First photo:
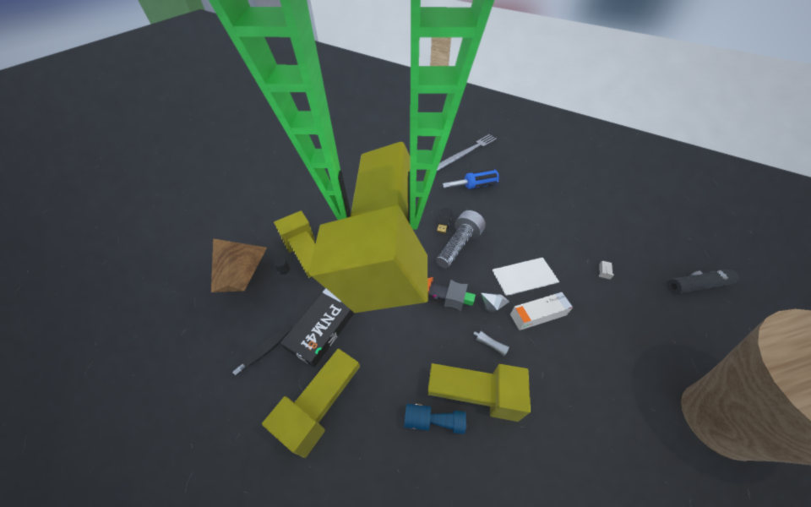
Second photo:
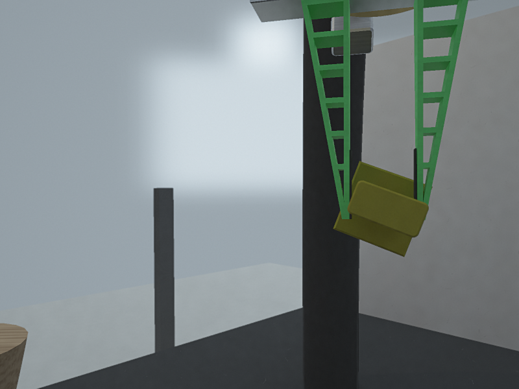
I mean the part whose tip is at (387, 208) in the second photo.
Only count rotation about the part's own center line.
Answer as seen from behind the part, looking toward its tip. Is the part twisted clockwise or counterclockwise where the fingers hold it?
counterclockwise
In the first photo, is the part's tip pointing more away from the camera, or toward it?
away
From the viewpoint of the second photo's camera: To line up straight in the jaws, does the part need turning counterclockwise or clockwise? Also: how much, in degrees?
counterclockwise, 21 deg
